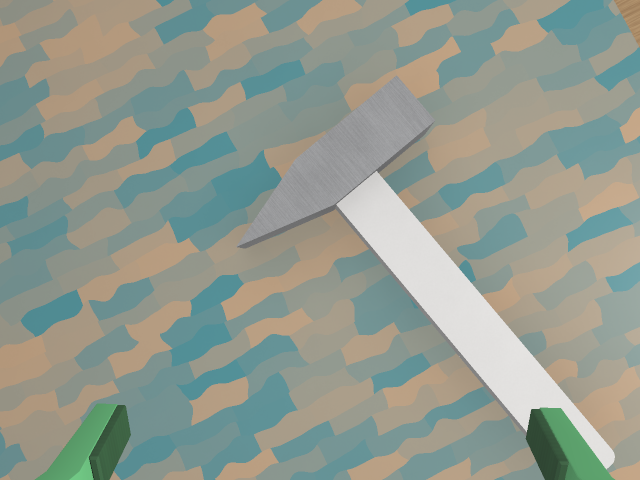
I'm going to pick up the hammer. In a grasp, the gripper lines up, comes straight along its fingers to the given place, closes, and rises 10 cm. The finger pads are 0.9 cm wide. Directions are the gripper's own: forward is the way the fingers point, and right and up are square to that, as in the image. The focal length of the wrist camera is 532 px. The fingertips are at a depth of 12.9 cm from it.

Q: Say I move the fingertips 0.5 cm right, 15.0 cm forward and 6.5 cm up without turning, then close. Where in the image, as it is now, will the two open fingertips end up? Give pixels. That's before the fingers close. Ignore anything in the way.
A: (232, 79) and (445, 79)

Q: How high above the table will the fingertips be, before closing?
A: 2.7 cm

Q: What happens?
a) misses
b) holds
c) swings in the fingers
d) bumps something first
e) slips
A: e

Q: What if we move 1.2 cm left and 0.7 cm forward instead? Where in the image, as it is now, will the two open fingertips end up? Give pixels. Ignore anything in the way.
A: (93, 399) and (471, 403)

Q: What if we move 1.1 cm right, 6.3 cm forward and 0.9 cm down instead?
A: (222, 316) and (492, 318)

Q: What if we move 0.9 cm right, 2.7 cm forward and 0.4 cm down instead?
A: (193, 366) and (523, 369)

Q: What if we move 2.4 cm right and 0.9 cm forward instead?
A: (234, 397) and (611, 400)

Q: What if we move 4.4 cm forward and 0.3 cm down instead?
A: (177, 332) and (479, 334)
